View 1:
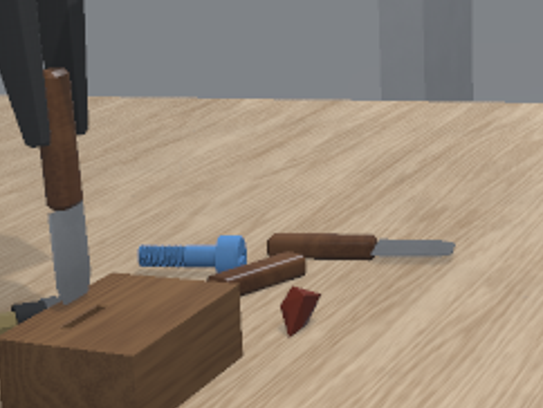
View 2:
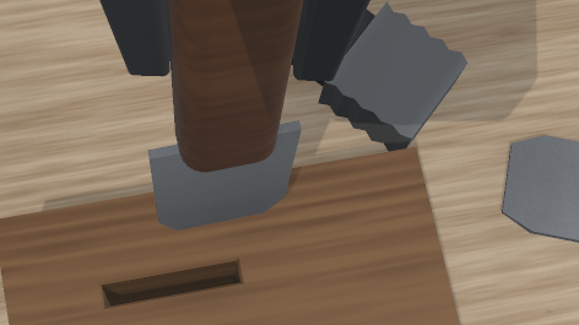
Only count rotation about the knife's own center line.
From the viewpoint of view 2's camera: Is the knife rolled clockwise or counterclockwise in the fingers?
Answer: counterclockwise
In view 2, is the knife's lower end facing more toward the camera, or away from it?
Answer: away
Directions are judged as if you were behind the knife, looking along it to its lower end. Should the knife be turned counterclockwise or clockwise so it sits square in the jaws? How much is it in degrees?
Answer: clockwise, 14°
